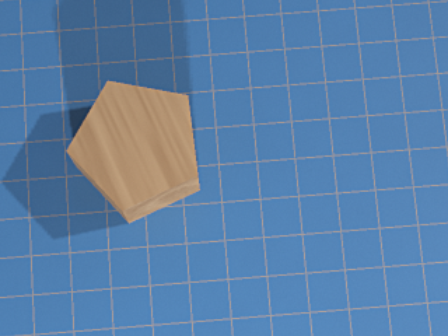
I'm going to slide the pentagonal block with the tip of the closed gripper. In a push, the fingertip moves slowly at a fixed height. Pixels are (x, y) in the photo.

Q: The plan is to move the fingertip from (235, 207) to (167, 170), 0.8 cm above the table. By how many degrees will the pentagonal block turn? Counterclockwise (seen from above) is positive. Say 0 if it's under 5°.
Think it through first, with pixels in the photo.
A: In the photo, it goes mostly left.
The center of mass is at (139, 150). Projected to the push's height, it's at (141, 155).
The push's line passes through the center of mass.
Pushing left, through the center of mass, slides it with almost no turn.
Answer: 0
